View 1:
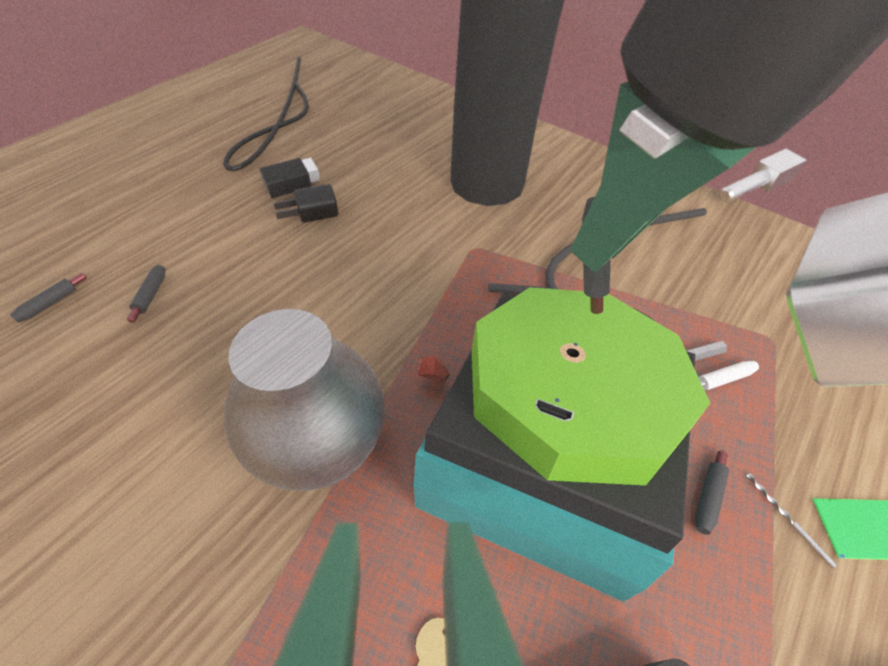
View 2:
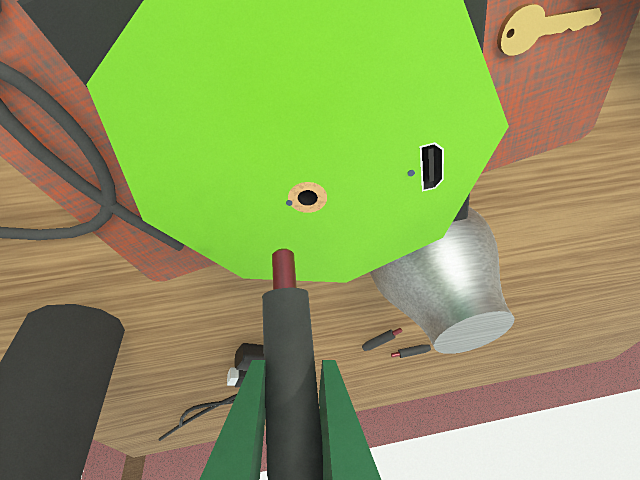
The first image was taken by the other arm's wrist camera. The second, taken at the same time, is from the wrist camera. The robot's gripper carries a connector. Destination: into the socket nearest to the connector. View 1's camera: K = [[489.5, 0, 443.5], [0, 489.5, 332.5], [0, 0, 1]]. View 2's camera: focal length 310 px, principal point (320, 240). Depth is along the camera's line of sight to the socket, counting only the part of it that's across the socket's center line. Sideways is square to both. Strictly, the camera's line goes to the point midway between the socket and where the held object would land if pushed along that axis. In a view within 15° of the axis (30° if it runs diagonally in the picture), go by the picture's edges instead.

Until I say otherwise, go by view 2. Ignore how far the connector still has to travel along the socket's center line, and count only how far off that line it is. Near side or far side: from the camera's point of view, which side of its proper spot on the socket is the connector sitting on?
Near side
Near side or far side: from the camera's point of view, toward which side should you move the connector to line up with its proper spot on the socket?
Far side
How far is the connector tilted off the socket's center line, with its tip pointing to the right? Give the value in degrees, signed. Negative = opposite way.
-6
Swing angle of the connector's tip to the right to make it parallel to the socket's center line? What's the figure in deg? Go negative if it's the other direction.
6
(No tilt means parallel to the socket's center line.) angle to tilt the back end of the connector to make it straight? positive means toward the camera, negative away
+16°
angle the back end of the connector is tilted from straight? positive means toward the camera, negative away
-16°
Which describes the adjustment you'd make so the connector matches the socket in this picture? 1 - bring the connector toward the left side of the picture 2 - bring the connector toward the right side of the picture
2
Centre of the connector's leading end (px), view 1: (596, 311)
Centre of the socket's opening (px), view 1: (572, 352)
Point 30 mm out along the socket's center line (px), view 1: (591, 303)
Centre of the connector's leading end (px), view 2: (282, 251)
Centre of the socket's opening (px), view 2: (307, 198)
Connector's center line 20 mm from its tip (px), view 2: (287, 334)
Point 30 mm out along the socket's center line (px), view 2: (308, 279)
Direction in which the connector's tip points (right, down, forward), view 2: [-0.11, -0.89, 0.44]
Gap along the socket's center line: 22.6 mm
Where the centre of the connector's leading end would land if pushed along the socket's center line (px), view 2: (286, 193)
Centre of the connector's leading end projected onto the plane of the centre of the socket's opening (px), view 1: (582, 347)
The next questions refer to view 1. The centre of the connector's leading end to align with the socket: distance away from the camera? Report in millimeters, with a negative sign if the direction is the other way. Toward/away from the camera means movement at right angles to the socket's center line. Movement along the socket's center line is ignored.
-5.6
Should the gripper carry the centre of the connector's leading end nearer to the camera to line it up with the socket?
Yes
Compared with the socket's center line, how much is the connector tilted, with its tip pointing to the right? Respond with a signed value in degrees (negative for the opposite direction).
17
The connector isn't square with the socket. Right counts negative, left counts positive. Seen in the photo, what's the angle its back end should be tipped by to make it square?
-17°
